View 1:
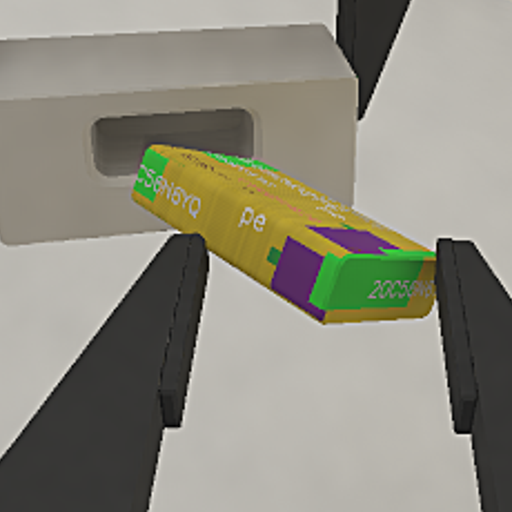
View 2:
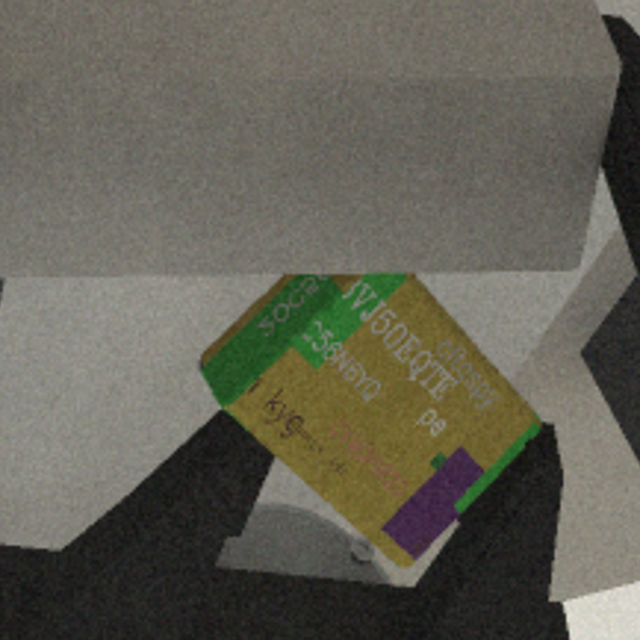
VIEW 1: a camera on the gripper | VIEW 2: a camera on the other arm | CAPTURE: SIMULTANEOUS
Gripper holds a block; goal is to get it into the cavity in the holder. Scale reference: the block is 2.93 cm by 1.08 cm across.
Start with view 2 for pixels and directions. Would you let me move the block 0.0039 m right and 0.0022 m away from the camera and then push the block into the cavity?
No. That move goes the wrong way. Tilt the block's rear end 33° left, pivoting on its tip. Twist it 28° counterclockwise, as seen from its rear end. Move the block 0.0039 m left and 0.0022 m away from the camera. Then slide it straight in.
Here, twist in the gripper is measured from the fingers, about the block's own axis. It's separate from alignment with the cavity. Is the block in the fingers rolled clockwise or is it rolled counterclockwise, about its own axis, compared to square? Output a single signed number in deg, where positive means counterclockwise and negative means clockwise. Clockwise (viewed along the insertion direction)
-27
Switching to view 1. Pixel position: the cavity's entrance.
(174, 146)
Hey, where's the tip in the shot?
(201, 180)
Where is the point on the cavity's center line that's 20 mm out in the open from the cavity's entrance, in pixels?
(181, 198)
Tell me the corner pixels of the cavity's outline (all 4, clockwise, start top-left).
(88, 122), (253, 110), (255, 168), (96, 182)
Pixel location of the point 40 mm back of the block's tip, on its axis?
(363, 274)
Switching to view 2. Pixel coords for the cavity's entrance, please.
(258, 193)
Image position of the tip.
(289, 303)
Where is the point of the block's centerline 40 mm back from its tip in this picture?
(438, 456)
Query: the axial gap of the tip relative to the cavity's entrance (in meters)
0.0179 m
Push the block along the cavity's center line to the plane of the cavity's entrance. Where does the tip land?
(290, 207)
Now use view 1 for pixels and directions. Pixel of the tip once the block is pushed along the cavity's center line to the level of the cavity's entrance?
(193, 134)
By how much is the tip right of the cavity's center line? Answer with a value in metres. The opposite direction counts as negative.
+0.0040
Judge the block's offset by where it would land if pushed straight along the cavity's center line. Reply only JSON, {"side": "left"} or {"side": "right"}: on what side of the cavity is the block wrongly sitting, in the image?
{"side": "right"}
